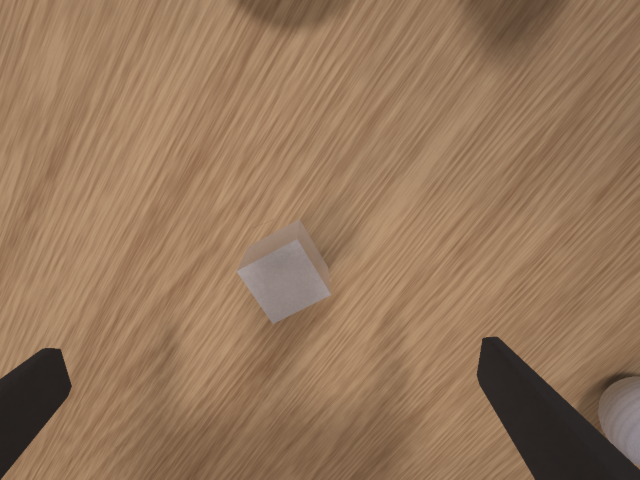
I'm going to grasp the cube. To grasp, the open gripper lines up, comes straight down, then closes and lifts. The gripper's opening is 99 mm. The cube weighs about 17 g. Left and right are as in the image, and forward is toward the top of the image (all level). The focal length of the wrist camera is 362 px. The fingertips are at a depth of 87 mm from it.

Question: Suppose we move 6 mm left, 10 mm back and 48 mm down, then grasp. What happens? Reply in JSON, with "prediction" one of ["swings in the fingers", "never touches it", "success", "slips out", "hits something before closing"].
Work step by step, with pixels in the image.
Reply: Open fingertips: [138, 304] and [404, 298]
Their height above the table: 34 mm
Way in: clear.
Between the pads: nothing. They close 7 mm short of it.
Answer: {"prediction": "never touches it"}

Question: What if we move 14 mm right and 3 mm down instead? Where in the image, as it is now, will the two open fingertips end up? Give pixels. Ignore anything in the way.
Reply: [129, 360] and [528, 349]

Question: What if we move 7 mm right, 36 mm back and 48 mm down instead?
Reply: [181, 363] and [430, 356]
